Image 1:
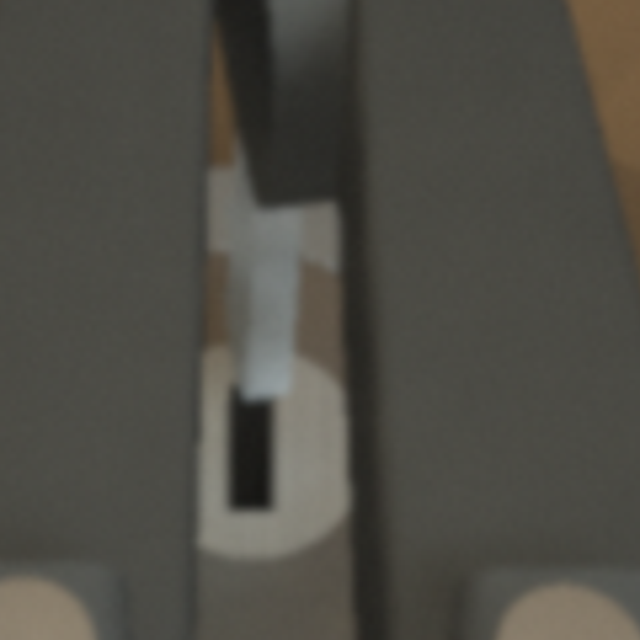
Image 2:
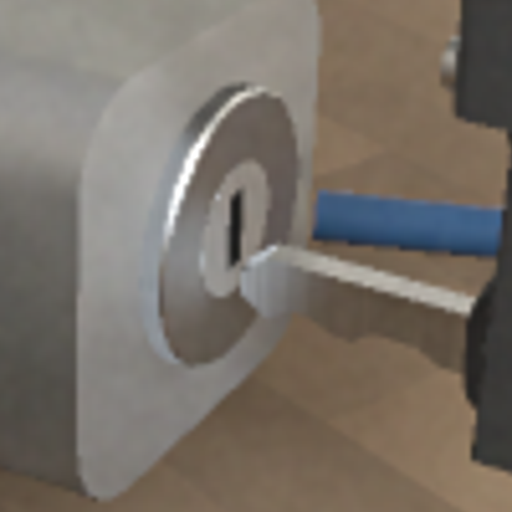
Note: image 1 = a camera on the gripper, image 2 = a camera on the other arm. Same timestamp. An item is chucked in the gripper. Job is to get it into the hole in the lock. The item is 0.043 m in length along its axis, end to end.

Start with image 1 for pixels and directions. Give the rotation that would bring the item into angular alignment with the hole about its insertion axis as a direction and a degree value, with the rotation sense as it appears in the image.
clockwise 10 deg
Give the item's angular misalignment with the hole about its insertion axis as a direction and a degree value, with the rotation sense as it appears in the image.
anticlockwise 10 deg
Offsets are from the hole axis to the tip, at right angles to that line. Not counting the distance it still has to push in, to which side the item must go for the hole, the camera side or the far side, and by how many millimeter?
To the camera side, 5 mm.
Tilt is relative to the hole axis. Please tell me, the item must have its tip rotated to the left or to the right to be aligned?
To the left.
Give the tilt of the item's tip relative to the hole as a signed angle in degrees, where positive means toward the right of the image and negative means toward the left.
+3°
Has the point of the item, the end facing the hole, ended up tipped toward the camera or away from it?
Toward the camera
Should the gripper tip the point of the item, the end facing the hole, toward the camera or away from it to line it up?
Away from it
